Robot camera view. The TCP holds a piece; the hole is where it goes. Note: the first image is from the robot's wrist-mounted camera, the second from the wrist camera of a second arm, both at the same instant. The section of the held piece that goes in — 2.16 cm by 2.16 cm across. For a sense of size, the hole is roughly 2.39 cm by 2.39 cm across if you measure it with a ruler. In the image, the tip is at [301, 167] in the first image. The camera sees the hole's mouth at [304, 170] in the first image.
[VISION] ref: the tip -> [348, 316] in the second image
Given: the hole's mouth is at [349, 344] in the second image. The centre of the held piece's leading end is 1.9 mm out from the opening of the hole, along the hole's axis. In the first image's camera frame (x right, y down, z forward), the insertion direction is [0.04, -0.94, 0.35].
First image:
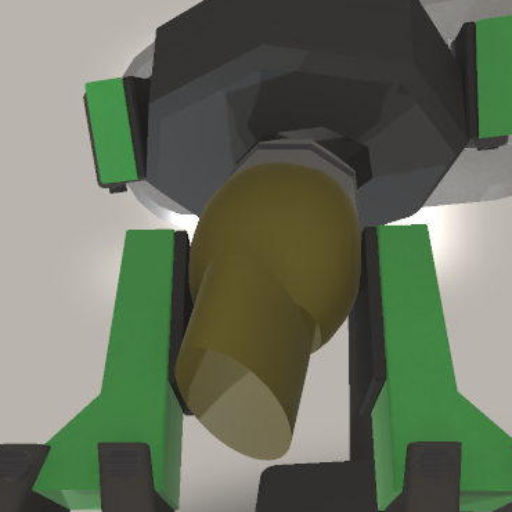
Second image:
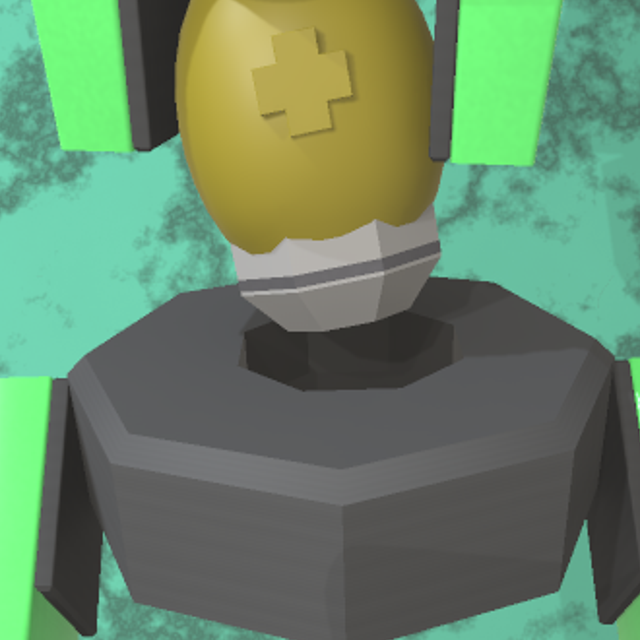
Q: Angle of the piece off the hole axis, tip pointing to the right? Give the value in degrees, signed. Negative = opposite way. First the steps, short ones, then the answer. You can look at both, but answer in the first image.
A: Tip at [301, 167]
30 mm back along its center line: [264, 305]
If it were straight, that would be at [300, 322]
The difference has a component of 35.2 px to the left
At about 6.19 px/mm, that's 35.2 / 6.19 = 5.7 mm
Its back end leans asin(5.7 / 30) = 11° that way, so its tip points to the right
Answer: 11

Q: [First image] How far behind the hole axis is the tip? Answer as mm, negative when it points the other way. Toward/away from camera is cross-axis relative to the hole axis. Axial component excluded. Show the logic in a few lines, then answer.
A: The first image: tip at [301, 167], hole at [304, 170]
The second image: tip at [348, 316], hole at [349, 344]
Let g be the gap along the axis, d the offset away from the first image's camera, and s the offset to the right in the first image
s ≈ -0.6 mm
In the first image it looks -0.5 mm out along the axis: 0.83 g + 0.56 d = -0.5
In the second image it looks 3.1 mm out along the axis: 0.93 g - 0.37 d - 0.06 s = 3.1
Solving: g = 1.8 mm, d = -3.6 mm
Answer: -3.6

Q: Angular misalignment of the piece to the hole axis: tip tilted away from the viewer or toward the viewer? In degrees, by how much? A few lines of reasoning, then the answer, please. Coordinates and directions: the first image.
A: If it were straight, the piece would be seen about 56° from end-on
It's seen about 47° from end-on
Its back end leans 56 - 47 = 9° toward the viewer, so its tip points away from the viewer
Answer: 9 deg away
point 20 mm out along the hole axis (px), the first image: [304, 268]
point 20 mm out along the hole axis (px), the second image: [345, 154]
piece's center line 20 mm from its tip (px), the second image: [314, 128]
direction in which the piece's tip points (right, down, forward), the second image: [0.20, 0.92, 0.34]
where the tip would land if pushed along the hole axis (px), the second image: [349, 332]
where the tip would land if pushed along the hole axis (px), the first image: [301, 158]
